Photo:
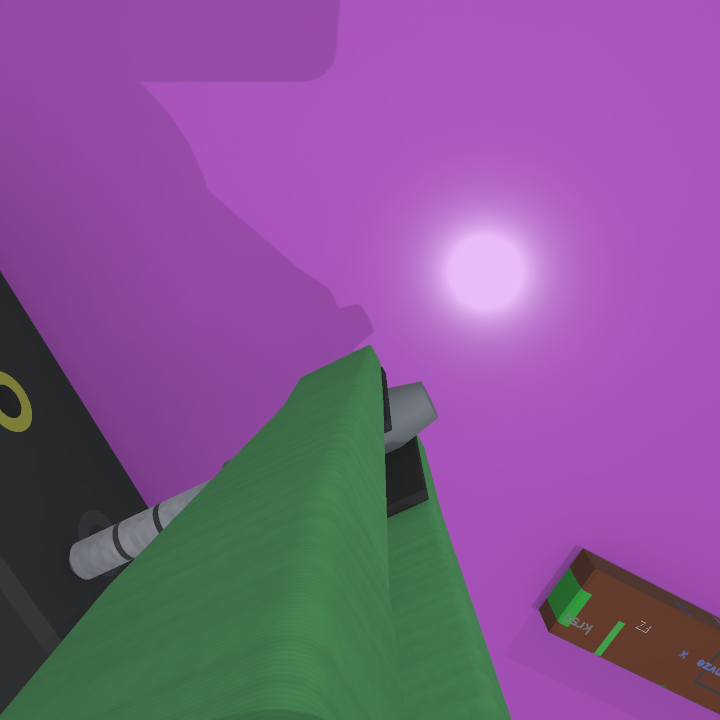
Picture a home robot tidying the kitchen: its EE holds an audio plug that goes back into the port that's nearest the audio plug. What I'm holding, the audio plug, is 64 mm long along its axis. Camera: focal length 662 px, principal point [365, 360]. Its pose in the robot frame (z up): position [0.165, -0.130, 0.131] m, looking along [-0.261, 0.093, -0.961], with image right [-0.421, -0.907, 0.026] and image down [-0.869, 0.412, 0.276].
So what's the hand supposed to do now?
Shift the audio plug 2 mm up in the image and 9 mm away from the camera. Then slide it straight in.
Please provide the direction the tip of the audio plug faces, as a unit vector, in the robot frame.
[-0.03, 1.00, -0.02]
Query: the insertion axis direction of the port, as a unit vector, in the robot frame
[0.00, 1.00, 0.00]
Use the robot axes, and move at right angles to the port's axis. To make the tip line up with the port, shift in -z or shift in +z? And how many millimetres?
-z, 9 mm
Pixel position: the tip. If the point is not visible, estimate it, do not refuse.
[78, 563]
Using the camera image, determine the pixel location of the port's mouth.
[101, 542]
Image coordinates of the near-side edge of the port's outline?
[90, 546]
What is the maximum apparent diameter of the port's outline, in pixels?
39 px
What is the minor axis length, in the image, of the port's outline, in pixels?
22 px
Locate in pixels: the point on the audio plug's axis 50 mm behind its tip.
[350, 436]
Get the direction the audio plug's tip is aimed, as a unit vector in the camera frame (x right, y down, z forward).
[-0.89, 0.43, 0.12]
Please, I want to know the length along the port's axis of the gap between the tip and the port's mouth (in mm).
0 mm
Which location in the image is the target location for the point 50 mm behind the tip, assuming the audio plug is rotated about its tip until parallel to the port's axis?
[354, 441]
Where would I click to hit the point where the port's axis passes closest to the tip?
[102, 542]
